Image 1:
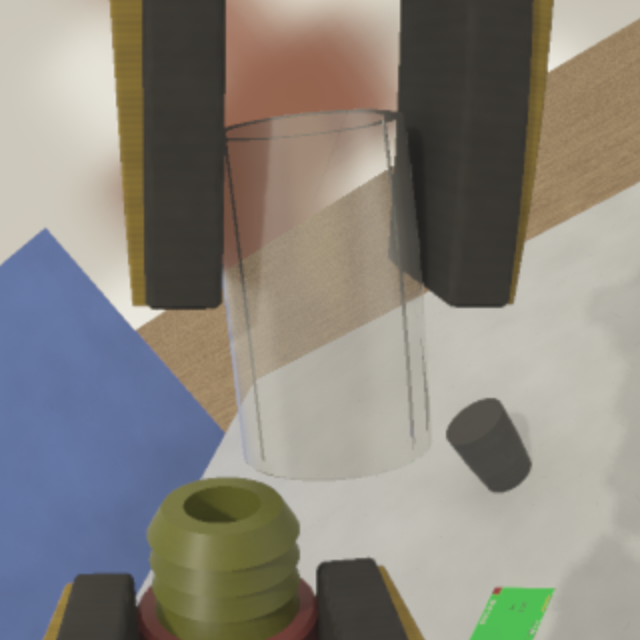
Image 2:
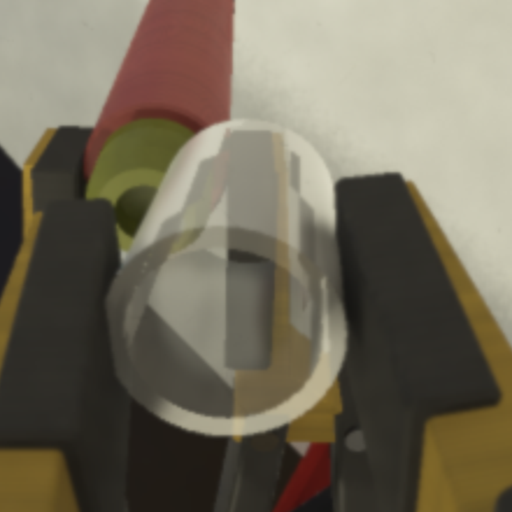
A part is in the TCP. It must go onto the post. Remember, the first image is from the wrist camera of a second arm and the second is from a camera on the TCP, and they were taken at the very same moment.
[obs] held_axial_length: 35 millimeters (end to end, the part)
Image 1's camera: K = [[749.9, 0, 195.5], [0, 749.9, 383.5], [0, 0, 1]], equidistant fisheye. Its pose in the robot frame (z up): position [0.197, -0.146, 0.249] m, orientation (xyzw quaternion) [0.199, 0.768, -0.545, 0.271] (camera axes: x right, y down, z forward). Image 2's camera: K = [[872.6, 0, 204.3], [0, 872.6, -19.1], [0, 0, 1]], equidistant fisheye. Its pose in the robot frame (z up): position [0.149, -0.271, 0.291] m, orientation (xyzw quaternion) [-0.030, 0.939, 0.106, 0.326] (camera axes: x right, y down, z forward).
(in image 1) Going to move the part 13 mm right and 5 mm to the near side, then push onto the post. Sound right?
Not yet. That move goes the wrong way. Swing the part's rear end 5° right and 6° to the near side, pivoting on its leading end. Shift the part 13 mm left and 5 mm to the near side. Then push it straight on.
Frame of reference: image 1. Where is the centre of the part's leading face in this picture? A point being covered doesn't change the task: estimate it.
(337, 447)
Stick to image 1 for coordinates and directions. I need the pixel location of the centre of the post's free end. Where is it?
(222, 503)
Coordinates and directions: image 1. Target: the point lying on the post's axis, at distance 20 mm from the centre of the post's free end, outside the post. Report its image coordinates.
(212, 322)
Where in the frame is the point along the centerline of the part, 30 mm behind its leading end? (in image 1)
(310, 174)
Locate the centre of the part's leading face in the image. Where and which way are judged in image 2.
(248, 200)
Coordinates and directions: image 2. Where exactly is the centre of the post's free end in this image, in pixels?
(145, 213)
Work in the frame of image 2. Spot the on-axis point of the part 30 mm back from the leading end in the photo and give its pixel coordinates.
(227, 310)
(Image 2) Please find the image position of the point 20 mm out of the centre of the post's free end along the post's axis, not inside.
(127, 297)
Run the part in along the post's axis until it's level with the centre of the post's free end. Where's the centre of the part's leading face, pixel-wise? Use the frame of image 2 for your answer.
(248, 187)
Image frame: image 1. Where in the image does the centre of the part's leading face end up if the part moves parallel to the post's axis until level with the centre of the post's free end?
(337, 478)
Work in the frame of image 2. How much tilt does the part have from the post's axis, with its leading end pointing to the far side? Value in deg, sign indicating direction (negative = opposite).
+6
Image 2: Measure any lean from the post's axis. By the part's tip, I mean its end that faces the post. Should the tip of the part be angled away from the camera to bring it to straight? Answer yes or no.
no
